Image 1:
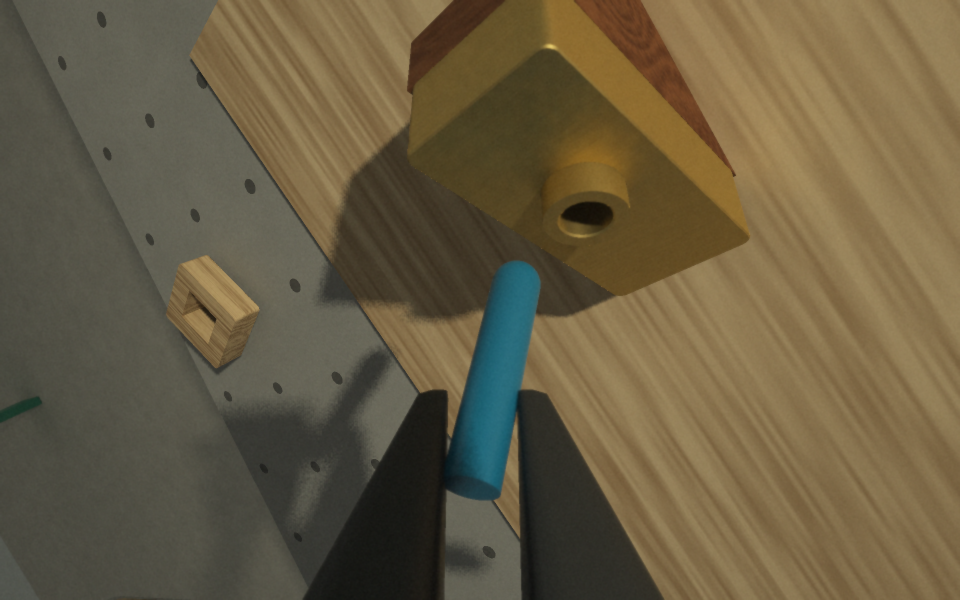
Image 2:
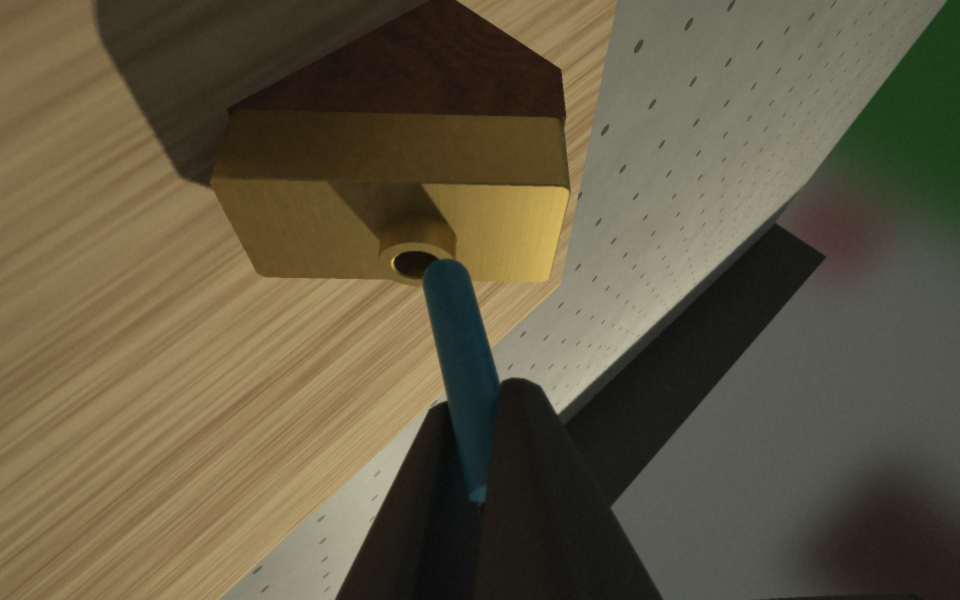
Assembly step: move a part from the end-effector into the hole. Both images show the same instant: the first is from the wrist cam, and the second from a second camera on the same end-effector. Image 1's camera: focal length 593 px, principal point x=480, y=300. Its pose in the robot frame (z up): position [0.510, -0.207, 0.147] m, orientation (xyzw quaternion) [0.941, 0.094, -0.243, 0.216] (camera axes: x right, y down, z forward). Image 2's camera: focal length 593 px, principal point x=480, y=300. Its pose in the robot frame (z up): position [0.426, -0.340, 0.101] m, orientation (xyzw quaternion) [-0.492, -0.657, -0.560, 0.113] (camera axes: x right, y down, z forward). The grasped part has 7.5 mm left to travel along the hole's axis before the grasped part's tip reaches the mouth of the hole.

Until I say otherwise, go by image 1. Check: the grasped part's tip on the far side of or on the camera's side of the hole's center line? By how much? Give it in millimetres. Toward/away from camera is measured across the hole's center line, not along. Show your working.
Image 1: leading end at x=520, y=267, hole at x=586, y=220
Image 2: leading end at x=442, y=264, hole at x=417, y=265
Let g be the gap along the axis, d the offset away from image 1's camera, and s the offset to the right in image 1
s ≈ -12.8 mm
In image 1 it looks 6.9 mm out along the axis: 0.79 g + 0.61 d + 0.04 s = 6.9
In image 2 it looks -0.6 mm out along the axis: 0.83 g - 0.29 d + 0.48 s = -0.6
Solving: g = 7.5 mm, d = 2.4 mm
Answer: 2.4 mm to the far side

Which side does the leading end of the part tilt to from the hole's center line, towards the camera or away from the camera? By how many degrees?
8° away

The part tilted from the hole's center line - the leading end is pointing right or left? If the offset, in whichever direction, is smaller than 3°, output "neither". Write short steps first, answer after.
Leading end at x=520, y=267
30 mm back along its center line: x=487, y=411
If it were straight, that would be at x=526, y=423
The difference has a component of 35.9 px left
At about 6.34 px/mm, that's 35.9 / 6.34 = 5.7 mm
Its back end leans asin(5.7 / 30) = 11° that way, so its leading end points right
Answer: right

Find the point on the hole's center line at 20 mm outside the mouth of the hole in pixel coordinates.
x=597, y=314

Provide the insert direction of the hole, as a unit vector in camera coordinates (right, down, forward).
[0.00, -0.86, 0.51]

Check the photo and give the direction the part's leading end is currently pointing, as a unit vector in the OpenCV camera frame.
[0.21, -0.78, 0.59]

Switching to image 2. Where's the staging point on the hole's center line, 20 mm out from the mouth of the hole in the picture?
x=411, y=353

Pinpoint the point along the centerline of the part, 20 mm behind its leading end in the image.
x=465, y=357

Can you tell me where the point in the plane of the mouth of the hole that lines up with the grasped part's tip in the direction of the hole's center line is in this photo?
x=443, y=231

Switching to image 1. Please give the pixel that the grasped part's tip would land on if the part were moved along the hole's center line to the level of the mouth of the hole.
x=518, y=234

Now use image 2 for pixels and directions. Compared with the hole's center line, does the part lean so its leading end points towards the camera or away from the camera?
away

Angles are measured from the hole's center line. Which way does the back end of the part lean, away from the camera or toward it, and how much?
Toward the camera, 5 degrees.

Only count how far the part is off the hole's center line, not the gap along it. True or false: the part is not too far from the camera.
True

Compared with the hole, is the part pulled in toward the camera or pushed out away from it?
Pulled in
